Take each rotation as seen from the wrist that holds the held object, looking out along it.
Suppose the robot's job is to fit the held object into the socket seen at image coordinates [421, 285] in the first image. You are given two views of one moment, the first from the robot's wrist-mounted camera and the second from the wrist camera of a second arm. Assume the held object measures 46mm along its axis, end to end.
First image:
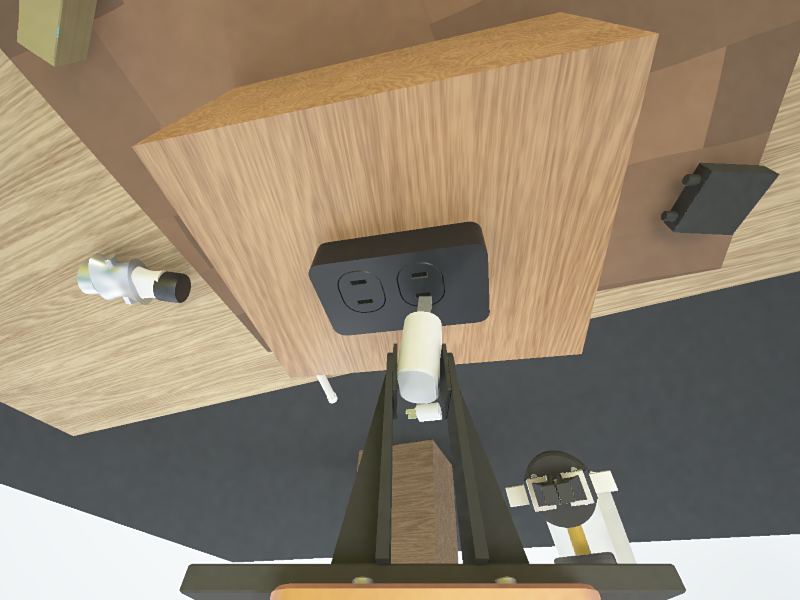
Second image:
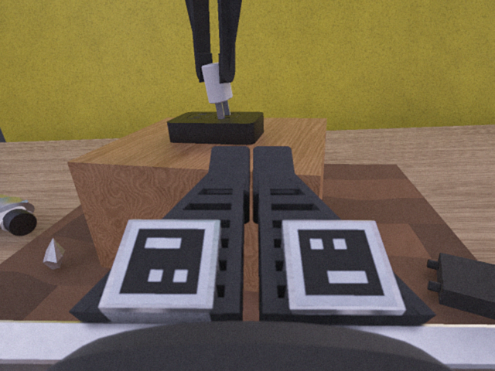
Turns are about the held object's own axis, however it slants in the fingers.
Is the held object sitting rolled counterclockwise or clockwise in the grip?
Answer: Counterclockwise

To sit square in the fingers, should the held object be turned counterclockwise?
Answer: No
